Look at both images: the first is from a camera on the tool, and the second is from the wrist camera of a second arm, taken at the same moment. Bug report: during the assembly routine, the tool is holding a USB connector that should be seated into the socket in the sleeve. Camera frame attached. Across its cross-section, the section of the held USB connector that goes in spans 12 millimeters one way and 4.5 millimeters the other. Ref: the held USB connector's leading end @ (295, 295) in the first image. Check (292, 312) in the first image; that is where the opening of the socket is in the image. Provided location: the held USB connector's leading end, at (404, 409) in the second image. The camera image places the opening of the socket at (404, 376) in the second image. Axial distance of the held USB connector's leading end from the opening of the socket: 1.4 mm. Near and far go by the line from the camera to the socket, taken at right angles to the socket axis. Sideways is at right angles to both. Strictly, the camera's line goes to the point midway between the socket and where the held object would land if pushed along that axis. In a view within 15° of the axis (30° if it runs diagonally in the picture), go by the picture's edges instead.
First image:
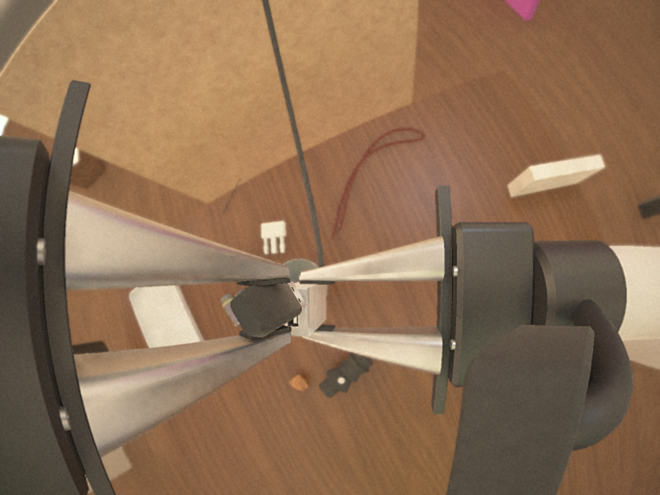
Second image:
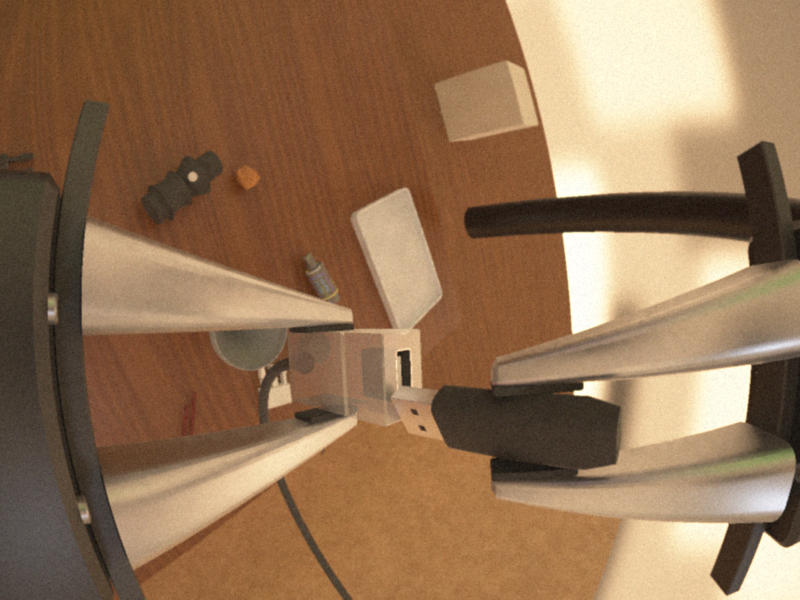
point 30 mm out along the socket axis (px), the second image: (523, 386)
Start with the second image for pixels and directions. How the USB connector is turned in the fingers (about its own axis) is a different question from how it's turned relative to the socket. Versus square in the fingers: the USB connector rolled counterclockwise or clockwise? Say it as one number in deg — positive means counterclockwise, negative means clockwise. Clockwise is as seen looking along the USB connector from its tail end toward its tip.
31
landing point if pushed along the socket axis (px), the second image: (399, 408)
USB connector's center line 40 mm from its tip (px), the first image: (257, 310)
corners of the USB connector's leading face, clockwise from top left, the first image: (284, 286), (292, 281), (307, 305), (298, 310)
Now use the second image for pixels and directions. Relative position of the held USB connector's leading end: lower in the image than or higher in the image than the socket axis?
lower
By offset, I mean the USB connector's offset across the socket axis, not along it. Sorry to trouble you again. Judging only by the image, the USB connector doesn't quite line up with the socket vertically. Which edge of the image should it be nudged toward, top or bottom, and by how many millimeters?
Top, 8.0 mm
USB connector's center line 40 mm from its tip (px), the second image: (575, 433)
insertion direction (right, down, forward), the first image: [0.18, 0.04, 0.98]
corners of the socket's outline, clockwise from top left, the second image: (396, 351), (410, 348), (412, 399), (398, 403)
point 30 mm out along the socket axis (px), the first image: (266, 327)
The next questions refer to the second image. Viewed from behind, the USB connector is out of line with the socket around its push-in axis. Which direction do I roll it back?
Clockwise
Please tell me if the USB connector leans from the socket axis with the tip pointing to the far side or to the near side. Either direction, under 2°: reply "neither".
neither
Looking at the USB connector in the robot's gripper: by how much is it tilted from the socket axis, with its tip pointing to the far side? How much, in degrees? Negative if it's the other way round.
0
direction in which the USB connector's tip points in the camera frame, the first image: [0.18, 0.04, 0.98]
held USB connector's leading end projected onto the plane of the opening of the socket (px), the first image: (296, 295)
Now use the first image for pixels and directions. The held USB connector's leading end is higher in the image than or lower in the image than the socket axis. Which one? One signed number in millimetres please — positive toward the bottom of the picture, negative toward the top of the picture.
-5.9
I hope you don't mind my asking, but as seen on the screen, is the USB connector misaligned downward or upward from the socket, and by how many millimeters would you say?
Upward, 5.9 mm
